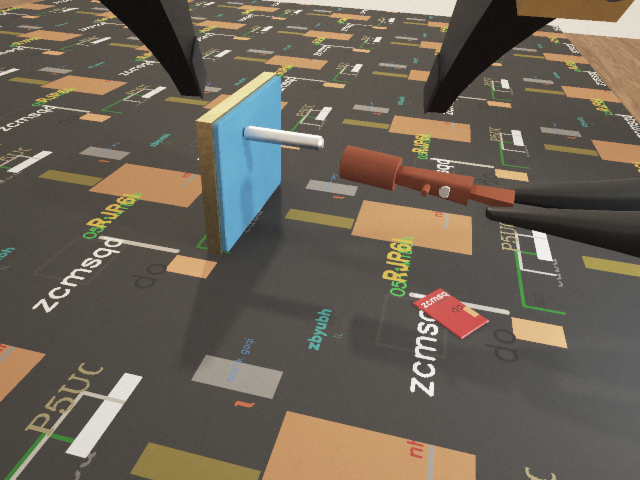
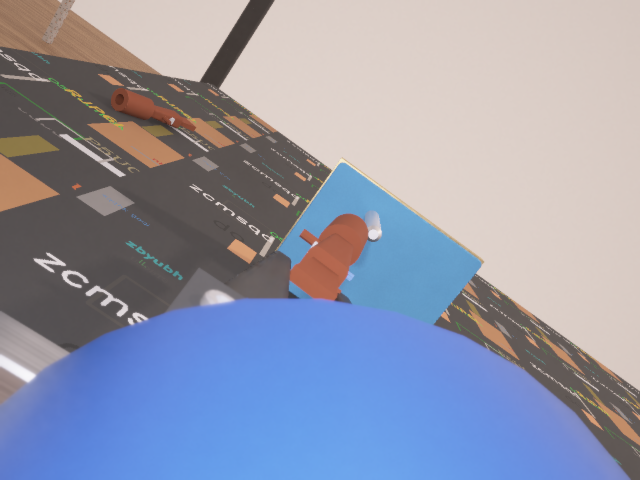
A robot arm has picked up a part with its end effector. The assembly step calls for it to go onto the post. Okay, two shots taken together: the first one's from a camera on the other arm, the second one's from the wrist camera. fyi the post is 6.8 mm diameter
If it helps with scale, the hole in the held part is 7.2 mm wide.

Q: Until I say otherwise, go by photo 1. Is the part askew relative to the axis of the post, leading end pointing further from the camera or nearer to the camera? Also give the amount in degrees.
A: further, 4 deg
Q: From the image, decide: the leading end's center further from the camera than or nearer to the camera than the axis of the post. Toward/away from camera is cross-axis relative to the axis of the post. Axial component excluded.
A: nearer
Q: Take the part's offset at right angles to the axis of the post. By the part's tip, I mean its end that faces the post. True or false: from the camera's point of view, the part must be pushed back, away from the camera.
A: True
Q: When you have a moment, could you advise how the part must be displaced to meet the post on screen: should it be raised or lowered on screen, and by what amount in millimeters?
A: Raised, 6.6 mm
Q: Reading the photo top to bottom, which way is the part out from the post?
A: Toward the bottom
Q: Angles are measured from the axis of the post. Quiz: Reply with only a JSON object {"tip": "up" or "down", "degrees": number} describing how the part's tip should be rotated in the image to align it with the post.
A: {"tip": "down", "degrees": 4}
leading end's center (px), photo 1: (344, 161)
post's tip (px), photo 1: (323, 143)
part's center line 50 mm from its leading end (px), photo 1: (456, 188)
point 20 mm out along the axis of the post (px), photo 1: (365, 149)
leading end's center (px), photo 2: (348, 233)
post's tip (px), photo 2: (373, 234)
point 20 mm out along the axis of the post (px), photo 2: (374, 246)
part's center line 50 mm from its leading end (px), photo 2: (326, 264)
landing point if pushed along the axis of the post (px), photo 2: (349, 226)
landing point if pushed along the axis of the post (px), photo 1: (317, 157)
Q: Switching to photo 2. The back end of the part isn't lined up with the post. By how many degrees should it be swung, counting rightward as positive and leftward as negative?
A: +6°
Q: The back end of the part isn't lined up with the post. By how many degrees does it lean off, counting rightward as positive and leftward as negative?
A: -6°
